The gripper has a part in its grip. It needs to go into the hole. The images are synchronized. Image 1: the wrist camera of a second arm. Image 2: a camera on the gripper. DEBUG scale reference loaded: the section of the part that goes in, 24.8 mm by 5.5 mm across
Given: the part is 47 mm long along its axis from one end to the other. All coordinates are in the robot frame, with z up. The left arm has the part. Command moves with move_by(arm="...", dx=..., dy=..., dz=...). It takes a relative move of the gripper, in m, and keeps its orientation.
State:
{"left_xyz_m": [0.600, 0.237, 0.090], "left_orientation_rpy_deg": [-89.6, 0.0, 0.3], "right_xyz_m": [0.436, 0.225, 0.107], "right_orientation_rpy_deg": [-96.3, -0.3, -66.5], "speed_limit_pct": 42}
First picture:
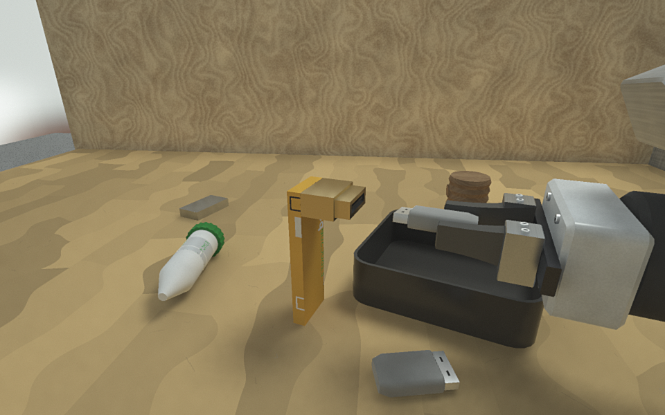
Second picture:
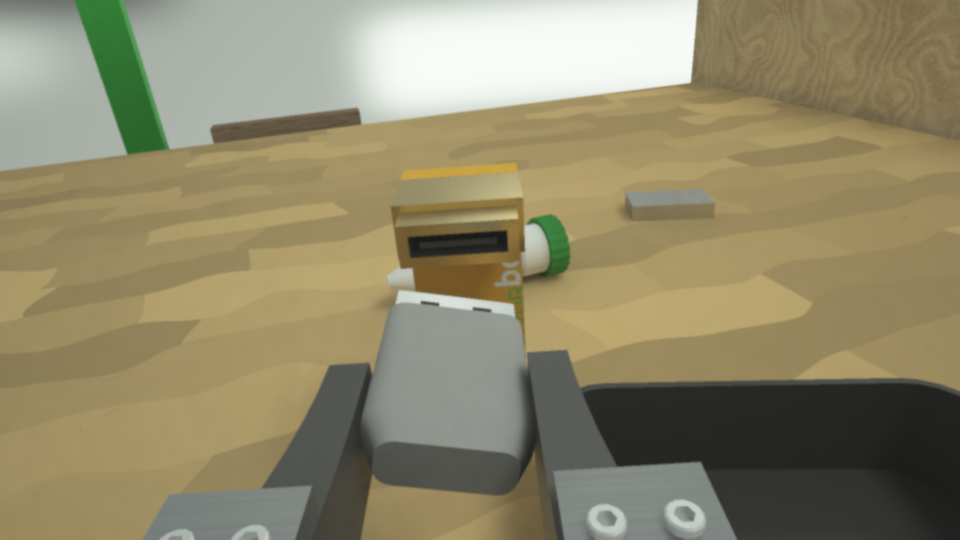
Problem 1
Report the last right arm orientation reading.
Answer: [-96.3, -0.3, -66.5]
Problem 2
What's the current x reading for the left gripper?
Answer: 0.600
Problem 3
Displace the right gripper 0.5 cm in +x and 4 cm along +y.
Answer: move_by(arm="right", dx=0.005, dy=0.040, dz=0.000)
